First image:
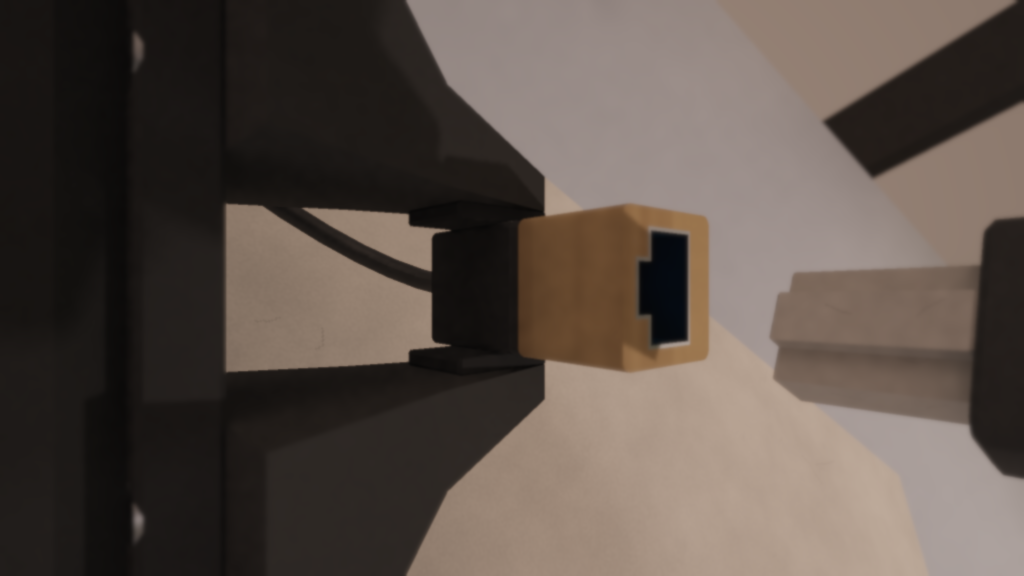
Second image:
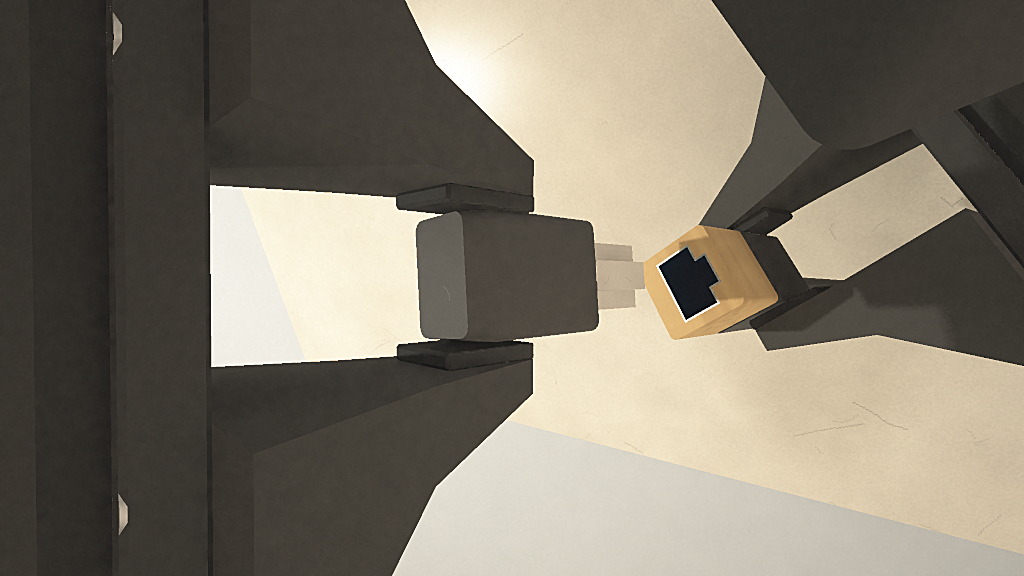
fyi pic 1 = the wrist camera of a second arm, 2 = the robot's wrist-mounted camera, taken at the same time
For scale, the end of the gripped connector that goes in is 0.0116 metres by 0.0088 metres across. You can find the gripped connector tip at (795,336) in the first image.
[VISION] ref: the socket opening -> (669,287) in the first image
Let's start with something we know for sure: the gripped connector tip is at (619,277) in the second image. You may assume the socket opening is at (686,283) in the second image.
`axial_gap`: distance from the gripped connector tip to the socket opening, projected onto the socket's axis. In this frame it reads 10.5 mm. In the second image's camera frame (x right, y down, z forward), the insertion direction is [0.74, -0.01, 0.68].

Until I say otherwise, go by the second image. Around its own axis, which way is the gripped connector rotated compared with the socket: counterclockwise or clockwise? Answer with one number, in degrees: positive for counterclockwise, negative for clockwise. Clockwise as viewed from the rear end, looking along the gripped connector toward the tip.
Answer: -26

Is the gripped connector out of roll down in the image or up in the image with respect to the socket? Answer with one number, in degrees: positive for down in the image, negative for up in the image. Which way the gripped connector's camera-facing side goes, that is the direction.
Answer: 26

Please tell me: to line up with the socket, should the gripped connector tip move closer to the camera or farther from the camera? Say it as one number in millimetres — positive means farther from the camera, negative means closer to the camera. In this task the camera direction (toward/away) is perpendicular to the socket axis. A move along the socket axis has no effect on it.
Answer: -8.2

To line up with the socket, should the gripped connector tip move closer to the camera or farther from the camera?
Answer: closer

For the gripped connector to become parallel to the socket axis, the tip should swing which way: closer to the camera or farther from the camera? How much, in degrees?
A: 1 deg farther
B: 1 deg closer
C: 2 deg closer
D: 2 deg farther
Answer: C

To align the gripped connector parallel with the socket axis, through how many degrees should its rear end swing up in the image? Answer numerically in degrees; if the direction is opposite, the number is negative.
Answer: 0

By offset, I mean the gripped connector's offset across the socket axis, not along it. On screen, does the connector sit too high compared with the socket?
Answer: Yes

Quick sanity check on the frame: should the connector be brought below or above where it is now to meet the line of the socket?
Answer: Below
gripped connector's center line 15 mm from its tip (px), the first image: (990,347)
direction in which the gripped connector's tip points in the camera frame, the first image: [-0.63, 0.02, 0.78]
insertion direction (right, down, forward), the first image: [-0.65, 0.00, 0.76]
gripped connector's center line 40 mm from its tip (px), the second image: (456,277)
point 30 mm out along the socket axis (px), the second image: (589,284)
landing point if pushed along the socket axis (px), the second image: (650,278)
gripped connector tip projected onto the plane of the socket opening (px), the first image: (701,330)

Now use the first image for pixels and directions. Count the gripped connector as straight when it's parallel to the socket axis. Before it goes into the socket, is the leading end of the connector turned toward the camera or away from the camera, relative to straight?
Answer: away

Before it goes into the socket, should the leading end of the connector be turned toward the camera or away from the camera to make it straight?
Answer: toward
